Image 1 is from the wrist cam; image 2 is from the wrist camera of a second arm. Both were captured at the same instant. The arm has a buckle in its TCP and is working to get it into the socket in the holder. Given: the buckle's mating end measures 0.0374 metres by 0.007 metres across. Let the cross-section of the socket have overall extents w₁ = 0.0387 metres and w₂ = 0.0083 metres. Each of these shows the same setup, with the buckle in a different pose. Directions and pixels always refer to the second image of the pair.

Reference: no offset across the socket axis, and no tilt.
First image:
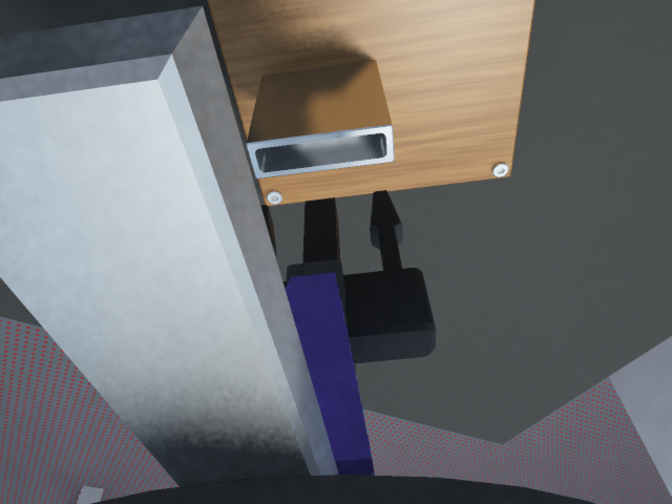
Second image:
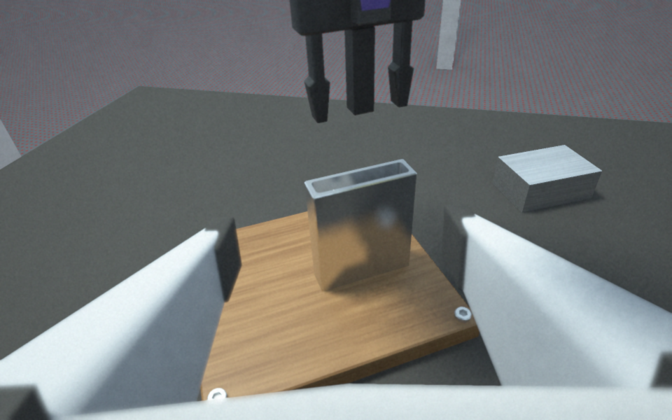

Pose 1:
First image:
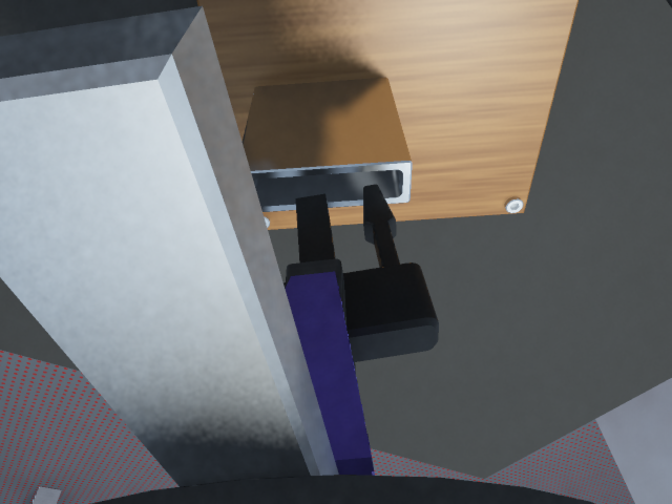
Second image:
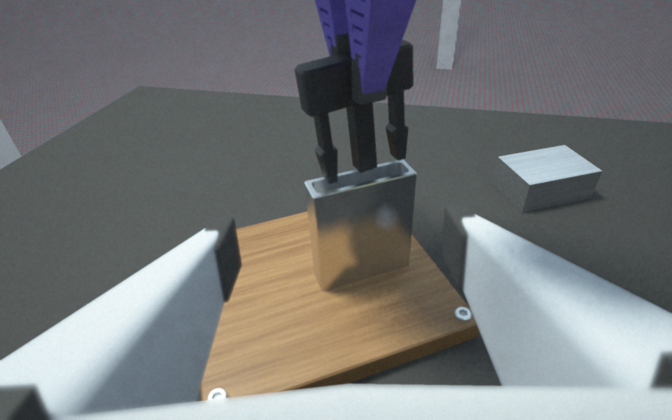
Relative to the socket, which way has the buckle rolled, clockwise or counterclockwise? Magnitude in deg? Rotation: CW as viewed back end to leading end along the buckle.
counterclockwise, 4°
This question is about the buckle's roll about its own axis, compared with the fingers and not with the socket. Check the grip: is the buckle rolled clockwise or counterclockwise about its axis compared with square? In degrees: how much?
0°
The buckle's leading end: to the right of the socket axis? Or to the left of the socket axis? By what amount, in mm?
right, 2 mm
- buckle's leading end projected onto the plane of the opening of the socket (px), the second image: (365, 170)

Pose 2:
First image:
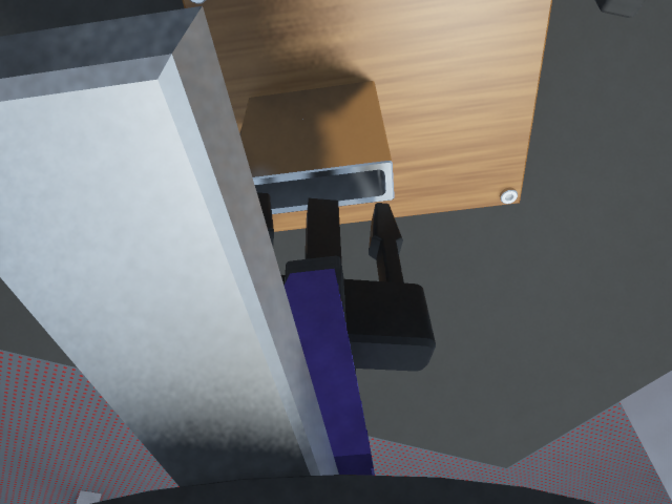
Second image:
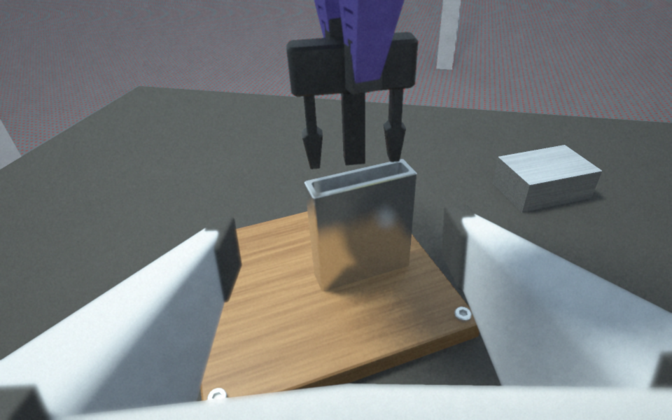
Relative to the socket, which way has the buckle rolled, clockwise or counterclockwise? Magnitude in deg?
clockwise, 14°
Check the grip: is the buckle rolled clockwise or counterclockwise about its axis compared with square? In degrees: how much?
clockwise, 14°
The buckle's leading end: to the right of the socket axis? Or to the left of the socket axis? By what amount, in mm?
left, 2 mm
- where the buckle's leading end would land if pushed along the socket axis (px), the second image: (354, 177)
